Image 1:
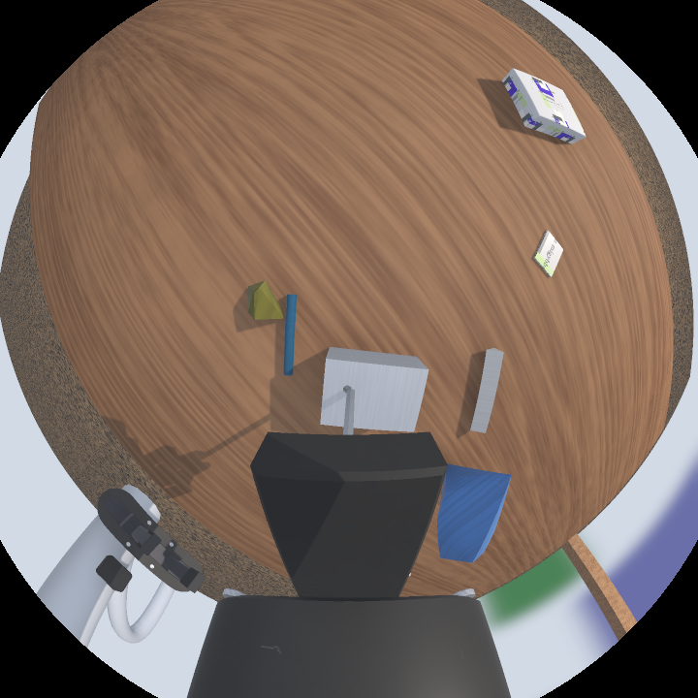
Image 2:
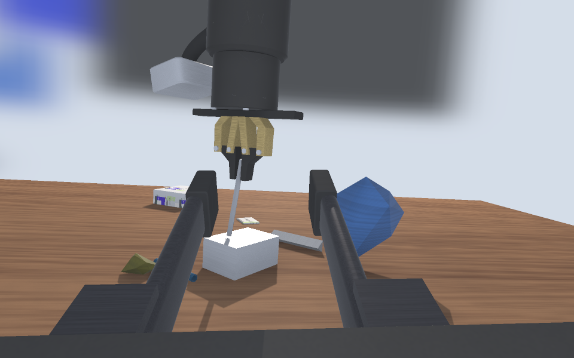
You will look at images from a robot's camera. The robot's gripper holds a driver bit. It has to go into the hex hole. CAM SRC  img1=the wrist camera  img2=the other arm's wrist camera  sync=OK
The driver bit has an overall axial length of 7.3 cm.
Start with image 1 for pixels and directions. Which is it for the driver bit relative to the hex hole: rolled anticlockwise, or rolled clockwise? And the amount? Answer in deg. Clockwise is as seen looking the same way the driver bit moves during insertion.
Hard to tell from this view: somewhere between 15° clockwise and 15° anticlockwise. I'd look again from closer, or from another side.
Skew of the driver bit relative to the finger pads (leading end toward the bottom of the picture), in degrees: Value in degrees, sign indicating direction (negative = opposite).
-10
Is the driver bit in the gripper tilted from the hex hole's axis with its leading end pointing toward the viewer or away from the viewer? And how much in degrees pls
Toward, 10°
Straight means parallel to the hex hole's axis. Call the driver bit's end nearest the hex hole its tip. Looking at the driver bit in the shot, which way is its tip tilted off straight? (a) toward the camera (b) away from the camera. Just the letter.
a
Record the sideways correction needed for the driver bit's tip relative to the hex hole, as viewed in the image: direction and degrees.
Left, 2°
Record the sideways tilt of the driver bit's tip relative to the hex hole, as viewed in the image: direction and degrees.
Right, 2°
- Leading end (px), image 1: (350, 391)
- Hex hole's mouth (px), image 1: (347, 389)
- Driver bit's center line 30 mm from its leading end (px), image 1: (348, 427)
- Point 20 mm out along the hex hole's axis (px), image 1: (347, 404)
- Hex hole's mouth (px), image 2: (227, 238)
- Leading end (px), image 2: (229, 235)
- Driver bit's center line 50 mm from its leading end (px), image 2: (237, 184)
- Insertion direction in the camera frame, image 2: [-0.07, 0.99, 0.11]
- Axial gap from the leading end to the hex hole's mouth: 2.9 mm
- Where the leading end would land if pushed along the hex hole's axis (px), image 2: (228, 238)
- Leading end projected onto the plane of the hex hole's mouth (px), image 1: (350, 389)
